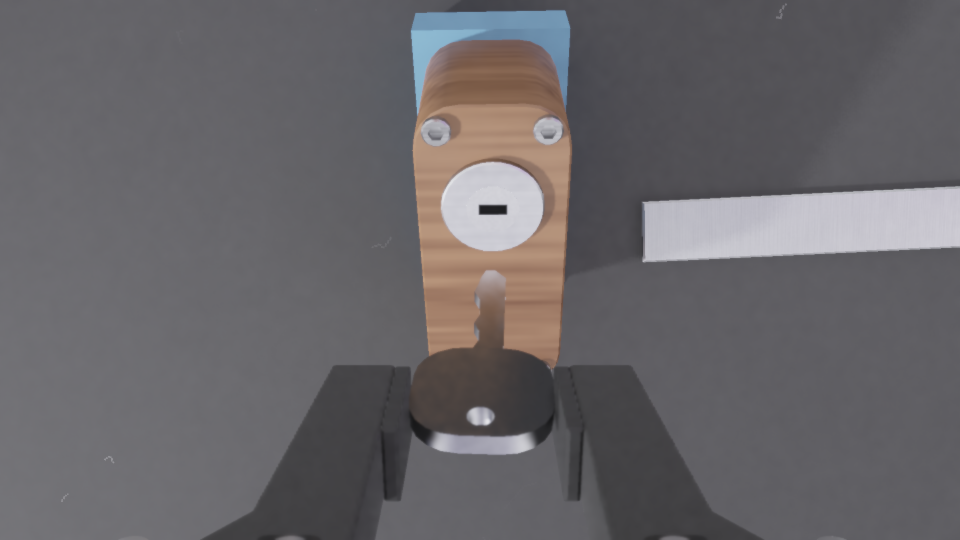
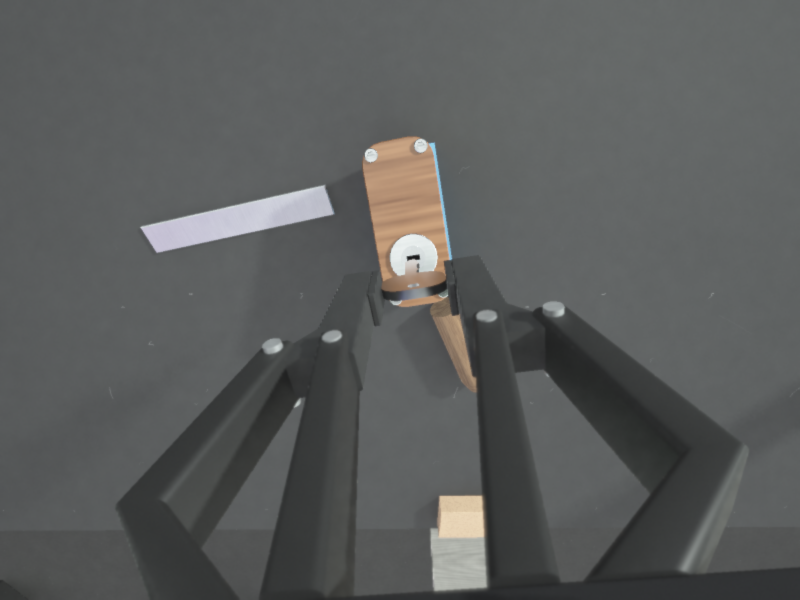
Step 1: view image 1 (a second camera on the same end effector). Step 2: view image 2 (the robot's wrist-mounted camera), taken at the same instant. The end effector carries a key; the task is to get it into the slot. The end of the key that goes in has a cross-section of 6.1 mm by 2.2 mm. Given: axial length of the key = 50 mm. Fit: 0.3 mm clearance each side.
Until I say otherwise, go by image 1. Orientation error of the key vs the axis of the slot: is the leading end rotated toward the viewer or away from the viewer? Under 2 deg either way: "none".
away
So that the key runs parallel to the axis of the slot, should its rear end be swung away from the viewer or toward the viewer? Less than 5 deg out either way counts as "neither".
away
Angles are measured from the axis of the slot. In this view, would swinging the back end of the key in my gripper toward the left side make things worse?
Yes
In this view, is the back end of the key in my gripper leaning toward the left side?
Yes
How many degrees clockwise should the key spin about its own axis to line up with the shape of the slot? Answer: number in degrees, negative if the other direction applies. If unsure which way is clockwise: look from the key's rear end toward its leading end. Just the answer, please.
-1
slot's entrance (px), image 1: (492, 209)
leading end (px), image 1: (490, 275)
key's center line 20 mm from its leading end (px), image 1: (486, 330)
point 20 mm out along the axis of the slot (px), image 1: (493, 259)
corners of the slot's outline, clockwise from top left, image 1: (478, 204), (507, 204), (507, 214), (478, 215)
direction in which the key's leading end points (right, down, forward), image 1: [0.04, -0.48, 0.88]
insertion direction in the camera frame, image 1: [0.00, -0.59, 0.81]
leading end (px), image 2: (412, 262)
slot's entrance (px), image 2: (413, 257)
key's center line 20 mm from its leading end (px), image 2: (413, 272)
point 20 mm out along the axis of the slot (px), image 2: (411, 261)
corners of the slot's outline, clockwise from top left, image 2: (406, 256), (419, 254), (420, 259), (407, 261)
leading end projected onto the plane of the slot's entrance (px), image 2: (414, 257)
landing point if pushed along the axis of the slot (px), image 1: (490, 209)
